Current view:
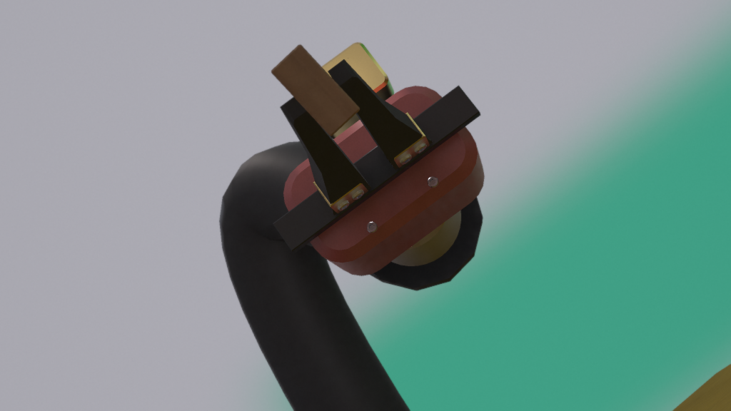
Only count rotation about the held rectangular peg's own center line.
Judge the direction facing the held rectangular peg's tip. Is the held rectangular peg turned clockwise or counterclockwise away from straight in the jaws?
counterclockwise

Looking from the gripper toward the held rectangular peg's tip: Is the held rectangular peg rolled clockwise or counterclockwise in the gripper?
clockwise
